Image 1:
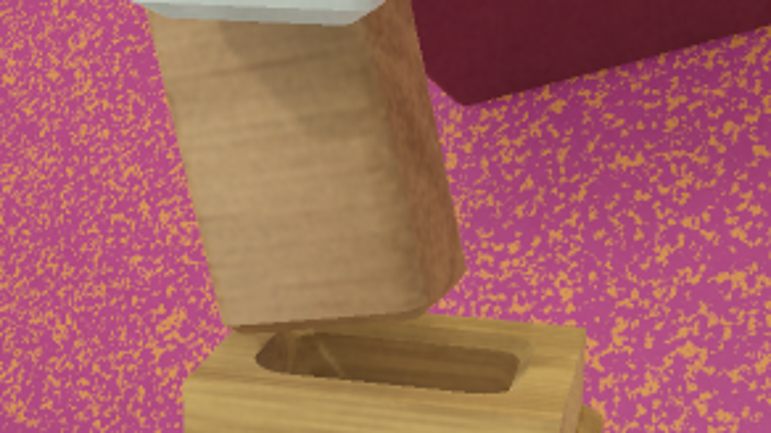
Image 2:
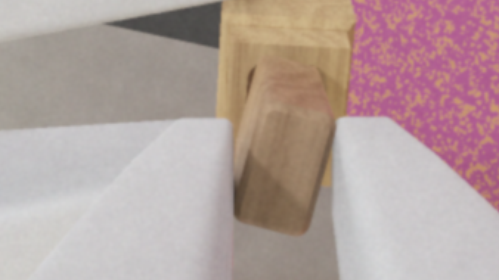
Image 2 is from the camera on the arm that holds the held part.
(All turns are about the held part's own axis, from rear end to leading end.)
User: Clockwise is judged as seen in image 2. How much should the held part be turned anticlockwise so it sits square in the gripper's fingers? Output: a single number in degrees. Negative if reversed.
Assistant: 15.6
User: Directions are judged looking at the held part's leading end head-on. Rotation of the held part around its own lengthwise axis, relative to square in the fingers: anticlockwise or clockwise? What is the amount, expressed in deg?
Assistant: Anticlockwise, 15.6°
